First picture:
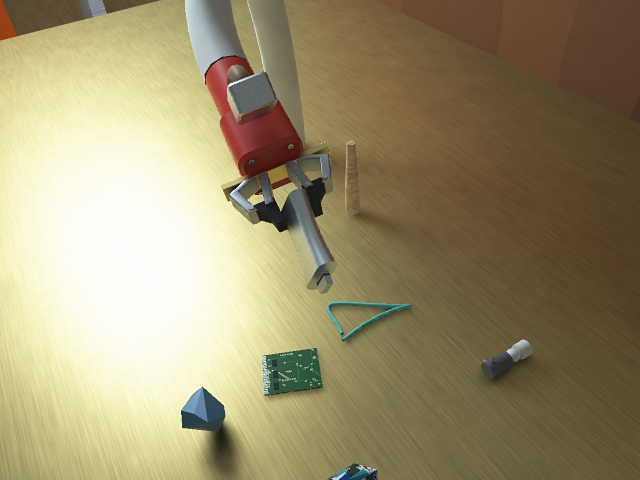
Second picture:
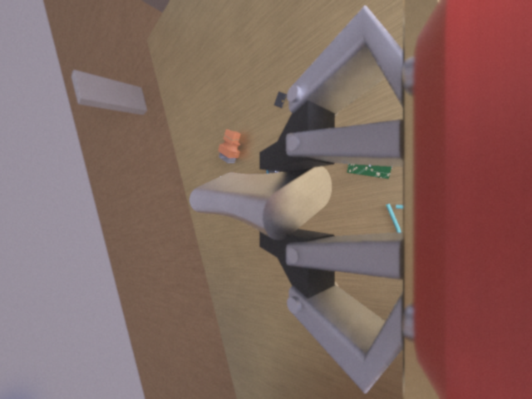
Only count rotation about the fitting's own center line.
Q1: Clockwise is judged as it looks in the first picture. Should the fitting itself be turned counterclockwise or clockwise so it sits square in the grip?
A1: Counterclockwise
